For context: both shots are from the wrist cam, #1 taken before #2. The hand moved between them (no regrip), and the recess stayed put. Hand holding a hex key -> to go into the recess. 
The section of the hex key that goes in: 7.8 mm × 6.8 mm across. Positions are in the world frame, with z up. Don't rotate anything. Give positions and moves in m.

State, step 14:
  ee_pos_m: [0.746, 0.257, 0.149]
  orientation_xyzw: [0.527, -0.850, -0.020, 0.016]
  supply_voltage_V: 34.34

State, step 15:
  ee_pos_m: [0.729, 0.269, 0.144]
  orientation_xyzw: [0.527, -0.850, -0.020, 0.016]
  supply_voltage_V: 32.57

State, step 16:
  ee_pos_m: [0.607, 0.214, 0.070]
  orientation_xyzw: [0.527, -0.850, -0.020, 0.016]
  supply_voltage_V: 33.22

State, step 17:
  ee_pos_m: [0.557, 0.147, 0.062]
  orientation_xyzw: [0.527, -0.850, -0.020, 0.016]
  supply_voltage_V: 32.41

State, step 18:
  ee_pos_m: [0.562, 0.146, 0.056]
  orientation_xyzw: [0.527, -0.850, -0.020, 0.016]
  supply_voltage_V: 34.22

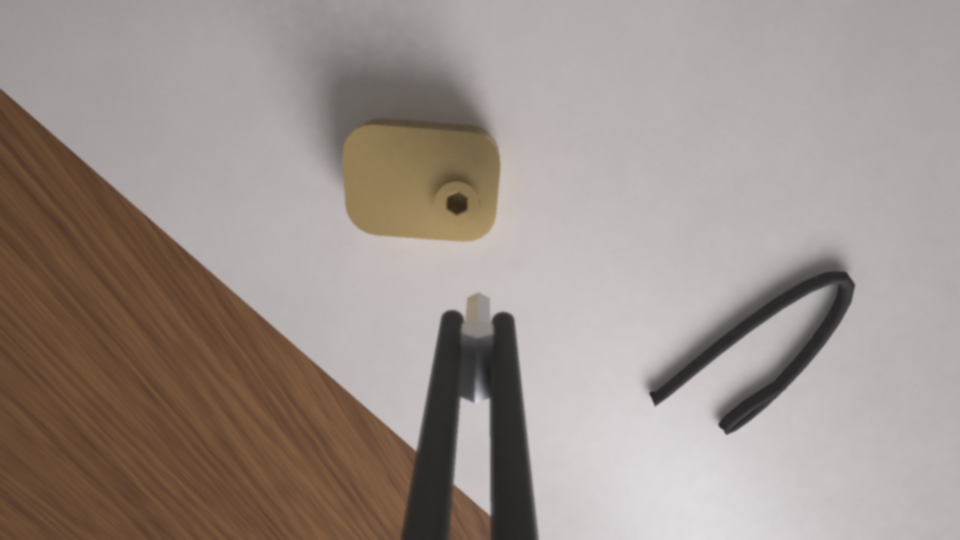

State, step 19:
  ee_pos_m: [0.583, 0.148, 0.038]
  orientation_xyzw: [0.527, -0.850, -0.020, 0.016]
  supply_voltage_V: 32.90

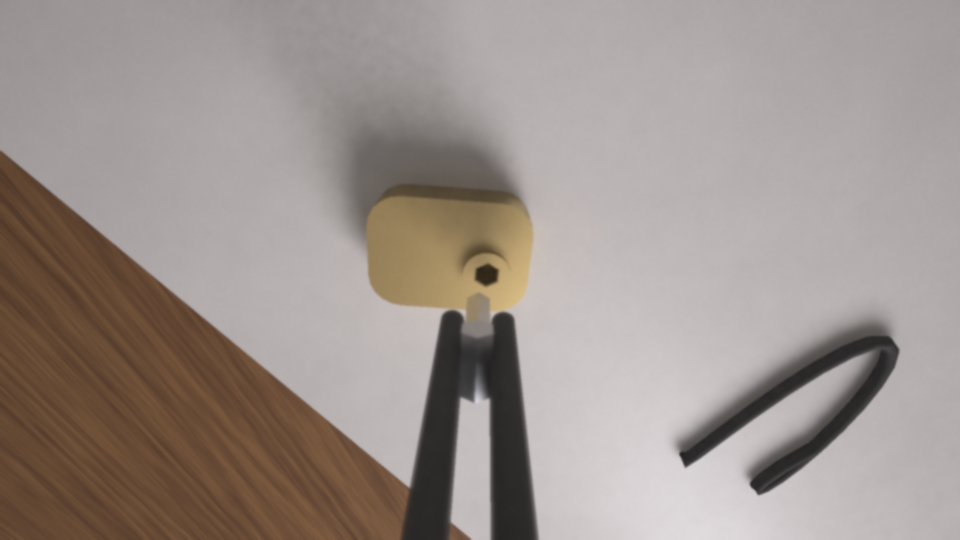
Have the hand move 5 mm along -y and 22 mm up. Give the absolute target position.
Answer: [0.583, 0.143, 0.060]

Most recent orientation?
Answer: [0.527, -0.850, -0.020, 0.016]
